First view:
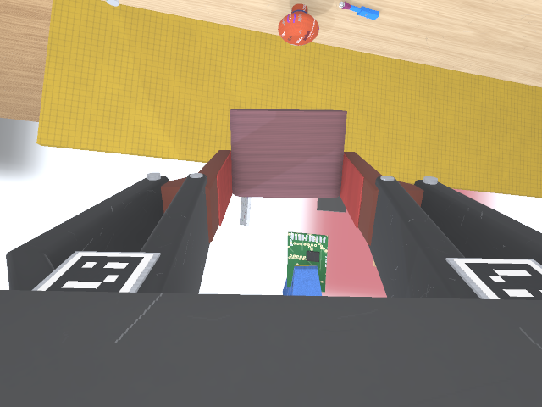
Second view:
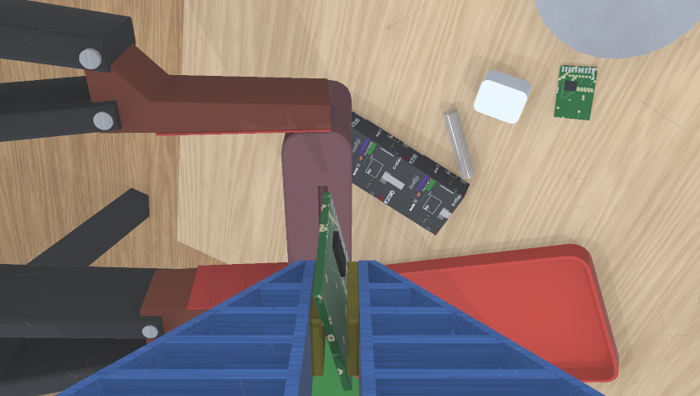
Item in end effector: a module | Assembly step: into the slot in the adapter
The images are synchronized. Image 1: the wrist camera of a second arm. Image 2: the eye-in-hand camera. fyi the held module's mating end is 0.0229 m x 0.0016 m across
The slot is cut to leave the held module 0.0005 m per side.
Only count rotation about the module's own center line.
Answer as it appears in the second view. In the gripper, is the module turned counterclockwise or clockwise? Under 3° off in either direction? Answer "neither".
Counterclockwise
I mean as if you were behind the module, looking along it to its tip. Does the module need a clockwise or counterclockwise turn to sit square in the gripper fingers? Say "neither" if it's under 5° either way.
Clockwise
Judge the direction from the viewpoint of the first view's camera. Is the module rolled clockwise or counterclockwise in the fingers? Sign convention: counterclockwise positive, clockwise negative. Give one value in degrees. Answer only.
-12.8
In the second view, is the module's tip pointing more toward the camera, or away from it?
Away
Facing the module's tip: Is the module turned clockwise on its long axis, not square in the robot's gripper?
Yes
